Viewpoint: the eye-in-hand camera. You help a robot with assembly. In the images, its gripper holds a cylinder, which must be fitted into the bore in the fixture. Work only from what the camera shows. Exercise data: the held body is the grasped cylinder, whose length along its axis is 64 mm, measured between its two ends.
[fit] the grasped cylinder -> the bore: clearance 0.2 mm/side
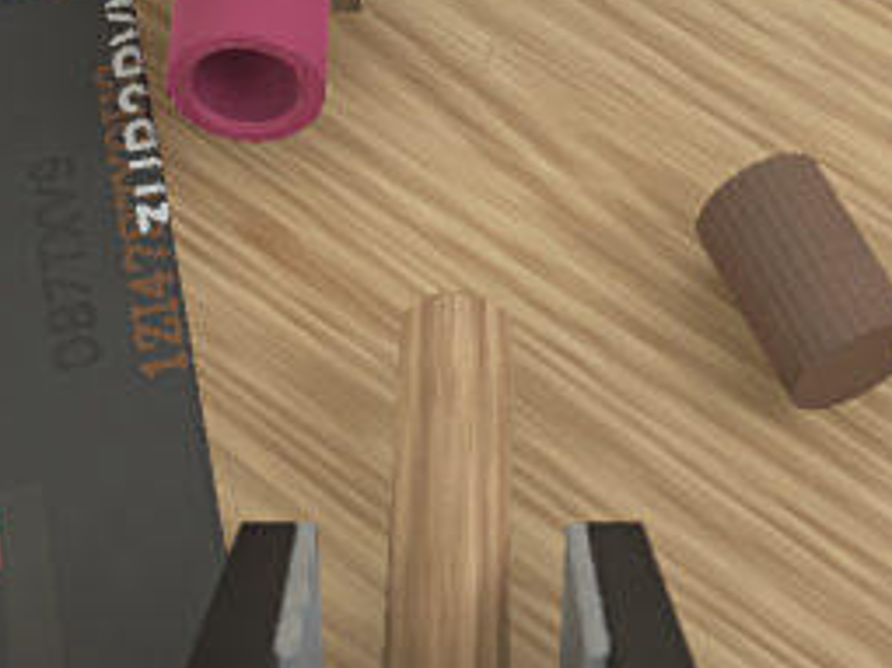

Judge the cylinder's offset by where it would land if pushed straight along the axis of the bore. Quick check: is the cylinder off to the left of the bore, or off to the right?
It's off to the right.
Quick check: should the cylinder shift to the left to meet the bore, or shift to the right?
It should shift to the left.
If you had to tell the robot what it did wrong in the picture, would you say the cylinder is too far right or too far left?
I'd say it's too far right.
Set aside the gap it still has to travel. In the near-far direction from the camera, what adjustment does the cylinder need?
Move it farther from the camera.
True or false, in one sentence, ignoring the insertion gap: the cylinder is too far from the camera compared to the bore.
False, it is not too far from the camera.
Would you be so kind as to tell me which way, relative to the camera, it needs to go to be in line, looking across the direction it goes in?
Away from the camera
